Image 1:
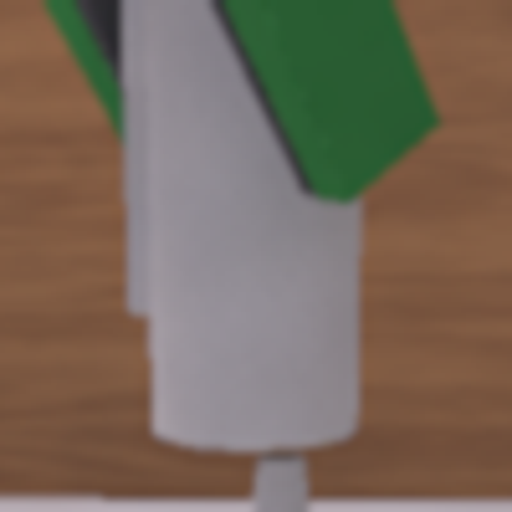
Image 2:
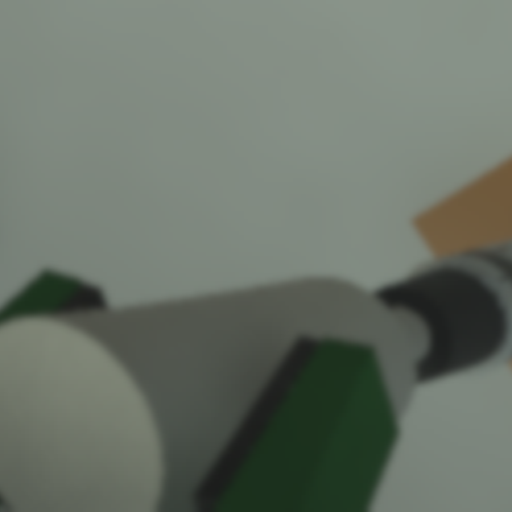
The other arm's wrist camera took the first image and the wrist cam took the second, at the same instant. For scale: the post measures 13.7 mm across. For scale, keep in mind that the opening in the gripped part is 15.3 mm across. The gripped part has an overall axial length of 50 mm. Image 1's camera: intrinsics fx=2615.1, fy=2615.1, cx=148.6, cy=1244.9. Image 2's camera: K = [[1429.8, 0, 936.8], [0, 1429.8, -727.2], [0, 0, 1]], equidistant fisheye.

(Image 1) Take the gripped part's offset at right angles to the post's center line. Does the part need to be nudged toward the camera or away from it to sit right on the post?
Toward it
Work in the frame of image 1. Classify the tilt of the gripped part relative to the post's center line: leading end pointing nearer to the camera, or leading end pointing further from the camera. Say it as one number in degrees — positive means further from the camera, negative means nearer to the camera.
0
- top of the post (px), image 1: (281, 456)
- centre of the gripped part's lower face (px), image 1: (255, 430)
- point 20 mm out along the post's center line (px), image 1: (281, 229)
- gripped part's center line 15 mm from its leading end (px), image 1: (254, 261)
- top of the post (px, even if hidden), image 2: (363, 348)
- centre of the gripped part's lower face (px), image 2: (334, 358)
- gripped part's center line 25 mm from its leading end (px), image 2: (218, 393)
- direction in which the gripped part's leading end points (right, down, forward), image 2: [0.05, 0.53, 0.85]
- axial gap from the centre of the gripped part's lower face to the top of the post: 2 mm
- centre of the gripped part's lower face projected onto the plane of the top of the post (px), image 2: (342, 356)
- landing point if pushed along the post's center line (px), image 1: (255, 454)
